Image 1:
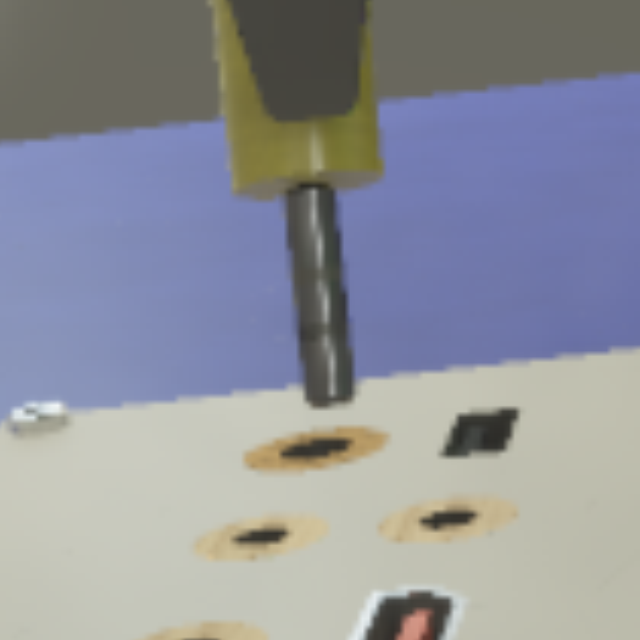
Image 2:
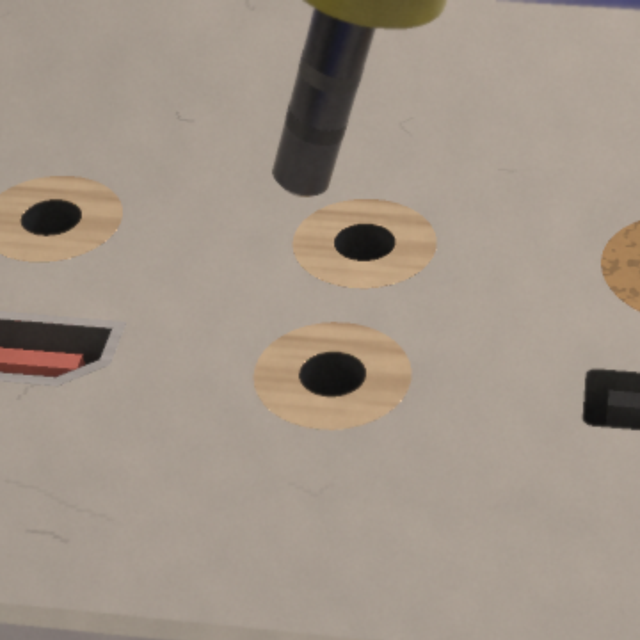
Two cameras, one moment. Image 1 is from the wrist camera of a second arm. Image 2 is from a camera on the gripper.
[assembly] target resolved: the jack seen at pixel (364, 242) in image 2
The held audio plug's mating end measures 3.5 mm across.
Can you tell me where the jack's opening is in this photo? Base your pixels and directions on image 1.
[261, 537]

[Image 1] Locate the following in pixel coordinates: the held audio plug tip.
[331, 406]

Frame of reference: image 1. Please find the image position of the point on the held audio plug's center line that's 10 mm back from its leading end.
[314, 249]

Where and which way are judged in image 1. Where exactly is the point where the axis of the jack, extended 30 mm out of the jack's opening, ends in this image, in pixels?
[184, 83]

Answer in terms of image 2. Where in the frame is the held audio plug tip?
[298, 183]

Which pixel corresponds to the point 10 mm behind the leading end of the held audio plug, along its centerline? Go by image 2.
[339, 39]

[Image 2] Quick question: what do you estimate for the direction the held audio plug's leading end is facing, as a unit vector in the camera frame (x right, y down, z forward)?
[-0.28, 0.61, 0.74]

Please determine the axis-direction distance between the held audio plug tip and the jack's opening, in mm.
9.3

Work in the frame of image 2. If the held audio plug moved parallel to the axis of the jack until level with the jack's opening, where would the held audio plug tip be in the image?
[307, 304]

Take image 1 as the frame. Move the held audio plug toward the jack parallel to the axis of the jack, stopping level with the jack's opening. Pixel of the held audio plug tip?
[351, 540]

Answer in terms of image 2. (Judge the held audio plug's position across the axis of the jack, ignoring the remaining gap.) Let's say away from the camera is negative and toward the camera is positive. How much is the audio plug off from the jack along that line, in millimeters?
+6.3 mm

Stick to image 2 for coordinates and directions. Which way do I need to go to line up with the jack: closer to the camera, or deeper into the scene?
Deeper into the scene.

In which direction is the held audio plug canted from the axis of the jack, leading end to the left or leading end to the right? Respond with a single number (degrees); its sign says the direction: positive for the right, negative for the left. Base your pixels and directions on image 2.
-16.2

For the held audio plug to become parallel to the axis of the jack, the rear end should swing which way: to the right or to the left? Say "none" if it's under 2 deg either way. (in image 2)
left

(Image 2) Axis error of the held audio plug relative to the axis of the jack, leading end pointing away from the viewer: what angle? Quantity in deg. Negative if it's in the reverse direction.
2.5

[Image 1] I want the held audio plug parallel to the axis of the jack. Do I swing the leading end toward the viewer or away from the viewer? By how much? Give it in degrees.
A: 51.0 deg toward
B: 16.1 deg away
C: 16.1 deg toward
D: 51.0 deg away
B
